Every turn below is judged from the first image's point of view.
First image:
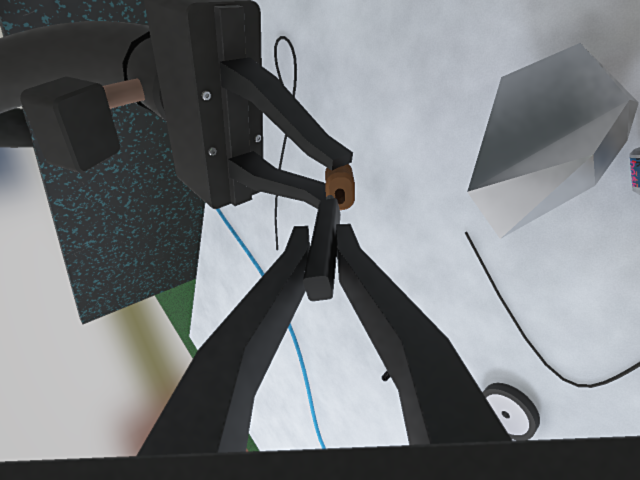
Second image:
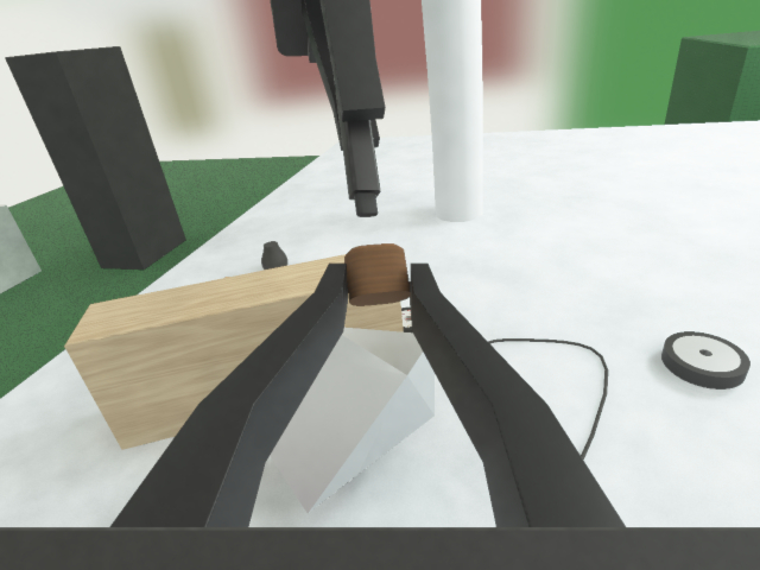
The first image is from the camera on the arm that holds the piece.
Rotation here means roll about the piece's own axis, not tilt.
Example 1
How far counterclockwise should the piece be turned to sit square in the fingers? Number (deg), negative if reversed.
-10.2

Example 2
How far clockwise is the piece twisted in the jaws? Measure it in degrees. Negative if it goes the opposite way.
-10.2
